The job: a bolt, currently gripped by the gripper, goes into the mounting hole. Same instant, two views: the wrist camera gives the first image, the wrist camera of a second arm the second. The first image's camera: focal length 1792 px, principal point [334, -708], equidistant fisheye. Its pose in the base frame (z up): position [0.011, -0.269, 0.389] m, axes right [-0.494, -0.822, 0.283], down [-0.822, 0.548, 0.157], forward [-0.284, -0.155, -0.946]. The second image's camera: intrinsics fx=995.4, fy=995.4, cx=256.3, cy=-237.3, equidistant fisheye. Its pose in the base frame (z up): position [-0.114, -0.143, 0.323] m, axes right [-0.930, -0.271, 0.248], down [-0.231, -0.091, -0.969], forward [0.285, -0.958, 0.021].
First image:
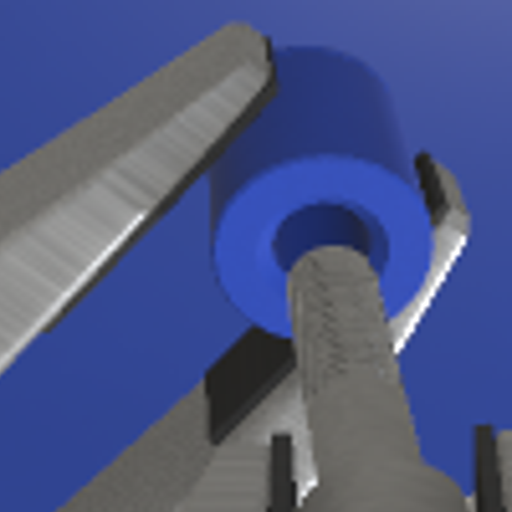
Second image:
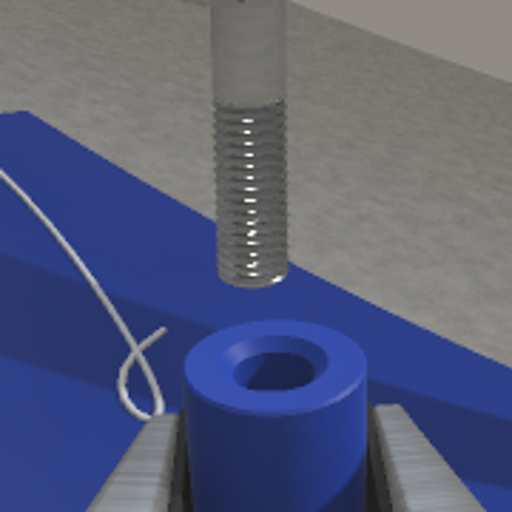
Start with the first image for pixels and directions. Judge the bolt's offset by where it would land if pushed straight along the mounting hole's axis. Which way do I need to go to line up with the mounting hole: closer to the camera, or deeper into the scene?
Deeper into the scene.

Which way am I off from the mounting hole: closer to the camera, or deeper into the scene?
Closer to the camera.
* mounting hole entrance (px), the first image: [323, 252]
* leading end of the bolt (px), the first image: [331, 282]
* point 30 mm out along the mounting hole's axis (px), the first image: [351, 427]
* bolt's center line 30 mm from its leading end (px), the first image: [370, 478]
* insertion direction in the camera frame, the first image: [-0.08, 0.04, 1.00]
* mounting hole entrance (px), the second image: [273, 362]
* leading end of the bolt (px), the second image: [252, 273]
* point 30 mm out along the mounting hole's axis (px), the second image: [264, 119]
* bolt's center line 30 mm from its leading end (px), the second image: [247, 14]
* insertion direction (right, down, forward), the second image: [0.04, 1.00, -0.03]
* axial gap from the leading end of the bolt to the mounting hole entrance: 11 mm
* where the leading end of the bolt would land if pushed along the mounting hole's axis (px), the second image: [256, 353]
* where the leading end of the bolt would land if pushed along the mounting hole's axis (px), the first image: [322, 226]
